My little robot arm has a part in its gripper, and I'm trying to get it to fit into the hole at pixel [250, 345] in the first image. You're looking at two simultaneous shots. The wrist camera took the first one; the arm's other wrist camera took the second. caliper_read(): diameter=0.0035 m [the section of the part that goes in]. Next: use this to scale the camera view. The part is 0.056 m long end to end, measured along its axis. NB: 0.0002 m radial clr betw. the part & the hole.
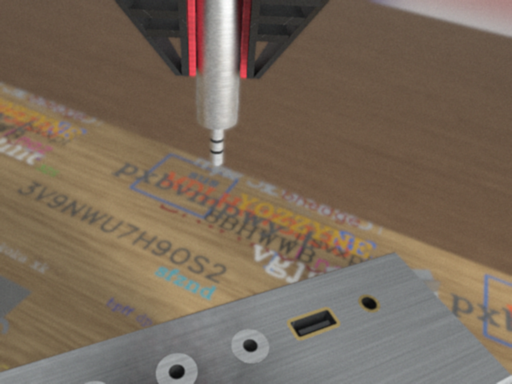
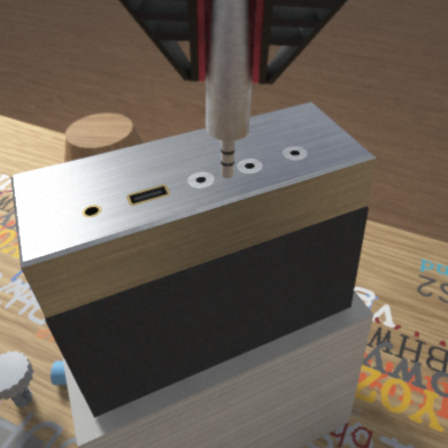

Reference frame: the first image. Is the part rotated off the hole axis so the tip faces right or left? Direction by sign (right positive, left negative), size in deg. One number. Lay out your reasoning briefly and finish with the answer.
Tip at [216, 163]
30 mm back along its center line: [218, 59]
If it were straight, that would be at [227, 59]
The difference has a component of 8.7 px left
At about 4.24 px/mm, that's 8.7 / 4.24 = 2.1 mm
Its top leans asin(2.1 / 30) = 4° that way, so its tip points right
Answer: 4

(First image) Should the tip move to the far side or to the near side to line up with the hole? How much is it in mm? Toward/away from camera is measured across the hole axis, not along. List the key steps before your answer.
The first image: tip at [216, 163], hole at [250, 345]
The second image: tip at [227, 176], hole at [201, 179]
Let g be the gap along the axis, d the offset away from the first image's camera, and s the offset to the right in the first image
s ≈ -16.2 mm
In the first image it looks 44.1 mm out along the axis: 0.56 g + 0.82 d + 0.1 s = 44.1
In the second image it looks 0.3 mm out along the axis: 0.8 g - 0.59 d + 0.15 s = 0.3
Solving: g = 29.6 mm, d = 35.5 mm
Answer: near side, 35.5 mm

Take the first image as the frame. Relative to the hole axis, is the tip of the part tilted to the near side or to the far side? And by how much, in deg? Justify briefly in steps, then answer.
If it were straight, the part would be seen about 56° from end-on
It's seen about 54° from end-on
Its top leans 56 - 54 = 2° to the near side, so its tip points to the far side
Answer: far side, 2°

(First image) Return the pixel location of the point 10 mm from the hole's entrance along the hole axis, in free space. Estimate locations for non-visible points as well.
[255, 321]

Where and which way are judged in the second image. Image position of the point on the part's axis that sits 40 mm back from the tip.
[230, 21]

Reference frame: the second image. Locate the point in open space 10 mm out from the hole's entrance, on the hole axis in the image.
[198, 157]

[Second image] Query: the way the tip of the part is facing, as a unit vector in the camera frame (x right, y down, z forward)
[-0.07, 0.78, 0.62]

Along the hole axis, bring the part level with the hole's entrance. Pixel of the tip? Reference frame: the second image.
[232, 253]

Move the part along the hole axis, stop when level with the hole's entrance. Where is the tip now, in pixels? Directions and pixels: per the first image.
[208, 240]
